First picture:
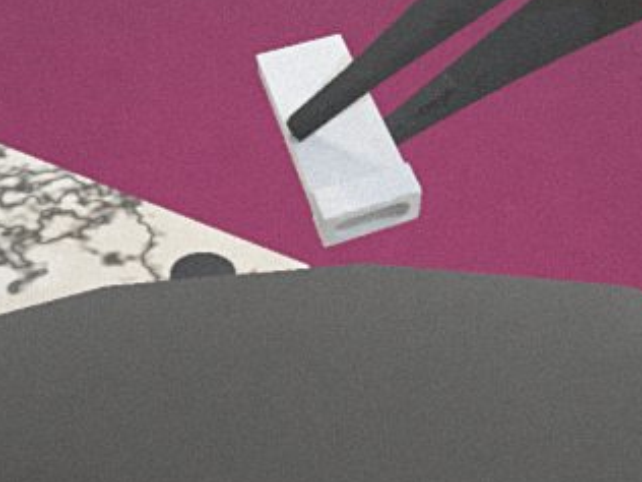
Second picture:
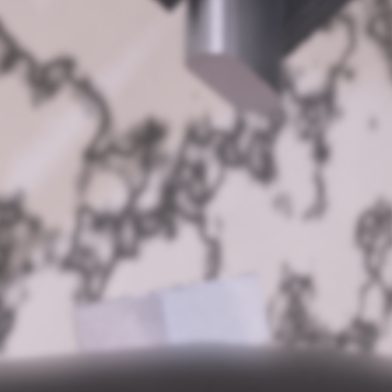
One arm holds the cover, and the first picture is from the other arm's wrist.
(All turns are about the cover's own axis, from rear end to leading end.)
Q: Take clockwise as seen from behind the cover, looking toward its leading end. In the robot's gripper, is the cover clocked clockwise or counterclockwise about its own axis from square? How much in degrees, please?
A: 27° counterclockwise
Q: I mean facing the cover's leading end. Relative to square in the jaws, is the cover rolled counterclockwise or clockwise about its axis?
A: clockwise
